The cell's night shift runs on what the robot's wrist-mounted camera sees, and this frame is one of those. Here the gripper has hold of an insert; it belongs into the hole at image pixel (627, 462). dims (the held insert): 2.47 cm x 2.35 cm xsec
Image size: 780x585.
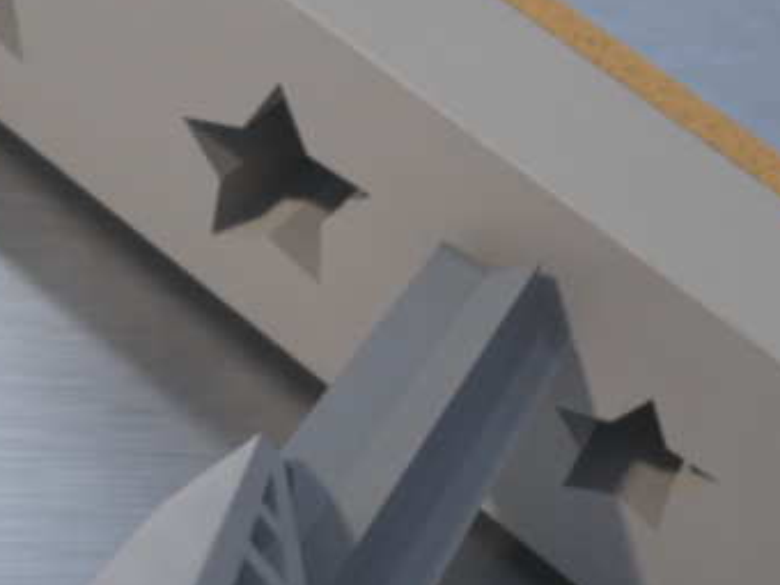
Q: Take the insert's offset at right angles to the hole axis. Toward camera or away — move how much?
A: 14 mm away from the camera.

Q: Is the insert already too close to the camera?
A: Yes

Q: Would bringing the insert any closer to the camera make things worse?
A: Yes

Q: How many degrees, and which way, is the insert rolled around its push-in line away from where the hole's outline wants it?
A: 24° clockwise.

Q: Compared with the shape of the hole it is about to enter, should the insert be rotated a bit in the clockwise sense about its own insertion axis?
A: No

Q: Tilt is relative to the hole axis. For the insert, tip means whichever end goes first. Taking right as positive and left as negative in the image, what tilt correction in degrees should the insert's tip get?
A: 3°

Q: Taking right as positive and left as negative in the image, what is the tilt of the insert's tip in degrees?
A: -3°

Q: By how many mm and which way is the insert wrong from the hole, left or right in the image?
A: 29 mm left

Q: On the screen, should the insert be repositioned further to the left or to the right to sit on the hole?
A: It should be repositioned further to the right.

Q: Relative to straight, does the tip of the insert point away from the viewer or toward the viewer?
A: toward
